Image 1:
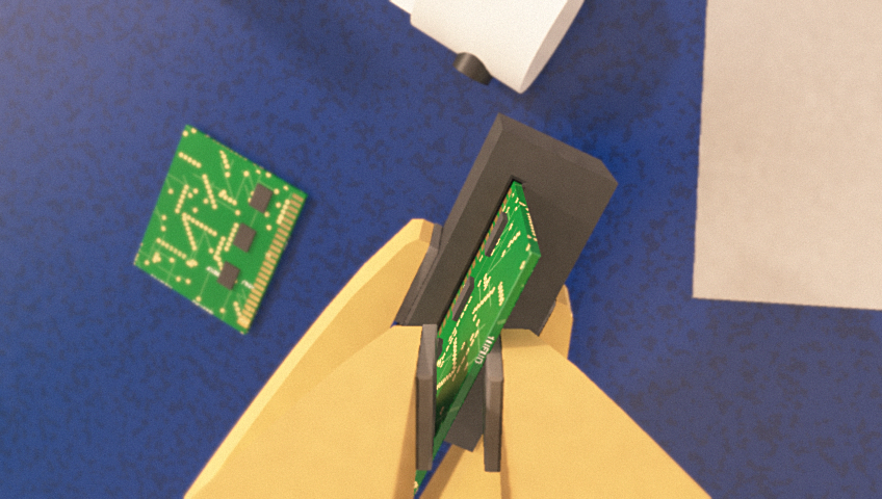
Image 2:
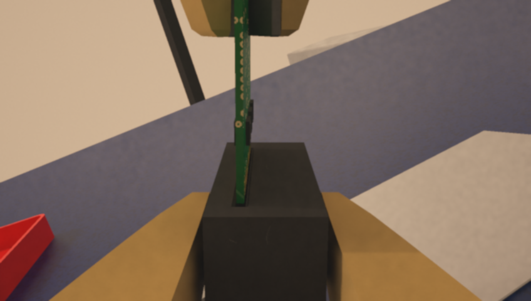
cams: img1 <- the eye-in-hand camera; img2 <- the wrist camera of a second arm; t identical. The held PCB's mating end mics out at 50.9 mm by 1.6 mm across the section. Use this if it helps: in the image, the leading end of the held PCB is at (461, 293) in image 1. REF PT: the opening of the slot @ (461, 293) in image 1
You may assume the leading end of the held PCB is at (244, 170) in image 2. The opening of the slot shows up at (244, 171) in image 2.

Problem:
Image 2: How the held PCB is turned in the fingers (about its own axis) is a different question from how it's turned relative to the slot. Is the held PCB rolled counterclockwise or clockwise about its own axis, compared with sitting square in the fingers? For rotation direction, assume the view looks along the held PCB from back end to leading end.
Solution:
Clockwise
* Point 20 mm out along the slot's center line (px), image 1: (460, 332)
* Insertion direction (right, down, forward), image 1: [0.03, -0.30, 0.95]
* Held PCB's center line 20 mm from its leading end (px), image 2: (244, 93)
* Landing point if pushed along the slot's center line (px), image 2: (244, 171)
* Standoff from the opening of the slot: 0.2 mm
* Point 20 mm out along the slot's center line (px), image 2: (244, 94)
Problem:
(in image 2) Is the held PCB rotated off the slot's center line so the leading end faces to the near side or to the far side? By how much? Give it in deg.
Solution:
0°
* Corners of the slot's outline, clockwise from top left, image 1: (512, 179), (523, 183), (414, 398), (405, 394)
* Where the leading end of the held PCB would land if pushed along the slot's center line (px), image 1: (461, 292)
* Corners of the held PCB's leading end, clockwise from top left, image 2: (245, 148), (250, 148), (244, 203), (236, 203)
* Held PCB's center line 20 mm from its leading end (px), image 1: (461, 332)
